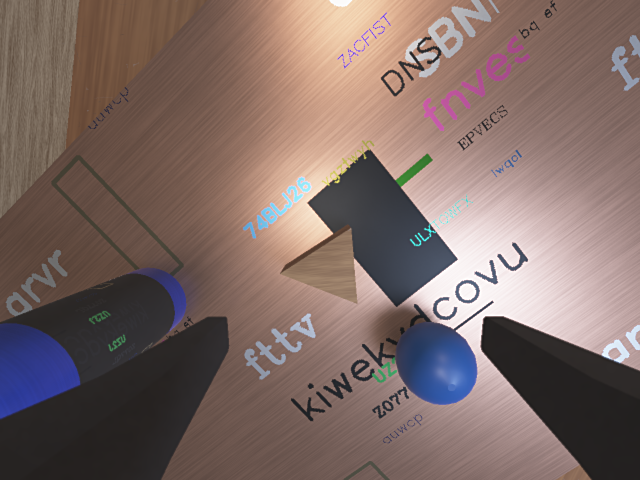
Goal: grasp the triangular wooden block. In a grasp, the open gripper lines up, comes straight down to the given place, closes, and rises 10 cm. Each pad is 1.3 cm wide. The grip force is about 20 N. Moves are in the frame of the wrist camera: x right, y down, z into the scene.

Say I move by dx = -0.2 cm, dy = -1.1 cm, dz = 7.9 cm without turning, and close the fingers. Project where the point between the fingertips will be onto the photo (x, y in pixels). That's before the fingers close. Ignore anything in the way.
[335, 273]

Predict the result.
It's held firmly, and lifts cleanly.

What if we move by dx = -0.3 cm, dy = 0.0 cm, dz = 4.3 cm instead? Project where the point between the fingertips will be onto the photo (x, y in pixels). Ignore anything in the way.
[336, 303]

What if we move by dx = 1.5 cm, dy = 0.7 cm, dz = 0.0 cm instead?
[395, 350]

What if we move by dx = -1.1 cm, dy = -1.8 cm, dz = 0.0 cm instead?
[322, 282]

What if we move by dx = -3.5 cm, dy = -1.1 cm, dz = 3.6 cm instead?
[273, 283]
